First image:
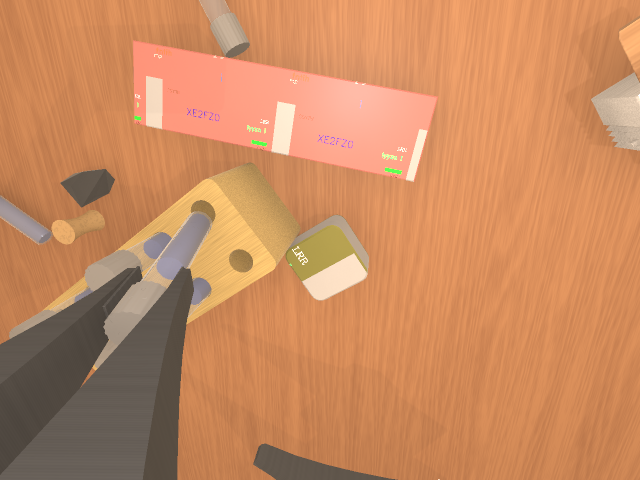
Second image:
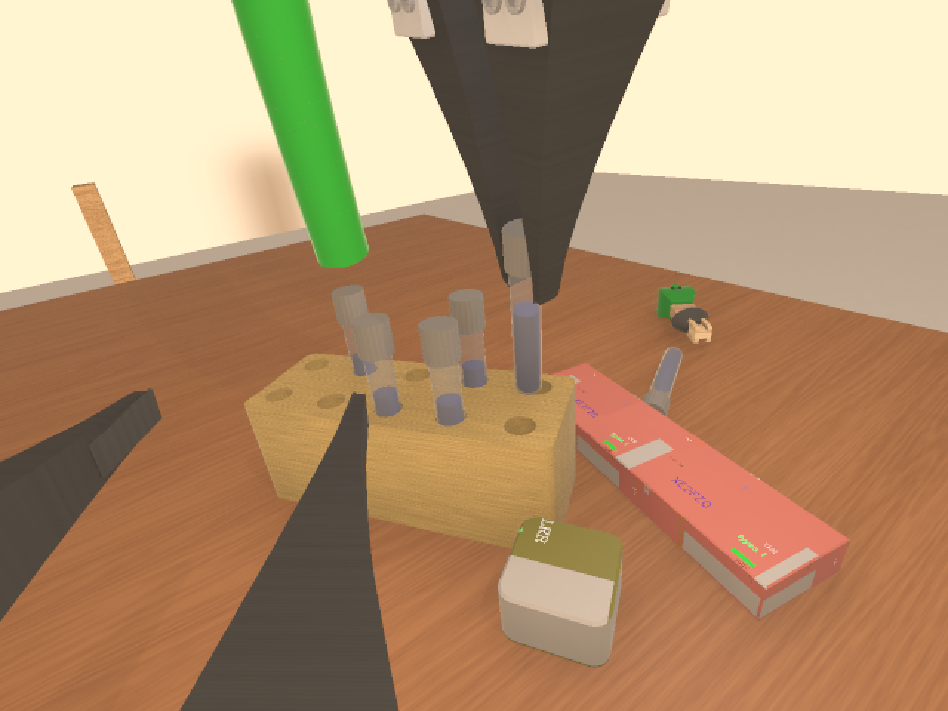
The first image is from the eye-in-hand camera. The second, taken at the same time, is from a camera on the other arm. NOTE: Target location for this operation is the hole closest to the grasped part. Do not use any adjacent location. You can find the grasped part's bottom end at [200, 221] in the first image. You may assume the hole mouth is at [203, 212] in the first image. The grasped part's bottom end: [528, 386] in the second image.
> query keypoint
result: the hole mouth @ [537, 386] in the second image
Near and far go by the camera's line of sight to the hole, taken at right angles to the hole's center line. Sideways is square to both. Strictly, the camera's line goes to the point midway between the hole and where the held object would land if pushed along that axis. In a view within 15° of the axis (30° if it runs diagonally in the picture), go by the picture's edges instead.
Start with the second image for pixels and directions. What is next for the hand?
Tilt the grasped part's tail end 14° further from the camera, pivoting on its leading end. Shift the grasped part 4 mm to the right and 2 mm further from the camera. Then slide it straight in.
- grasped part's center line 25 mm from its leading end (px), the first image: [183, 247]
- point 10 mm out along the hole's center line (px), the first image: [192, 219]
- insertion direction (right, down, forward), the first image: [0.17, -0.34, 0.93]
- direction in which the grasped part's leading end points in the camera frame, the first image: [-0.03, -0.47, 0.88]
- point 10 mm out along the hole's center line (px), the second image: [536, 366]
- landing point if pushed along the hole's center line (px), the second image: [528, 389]
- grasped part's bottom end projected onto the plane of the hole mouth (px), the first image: [201, 220]
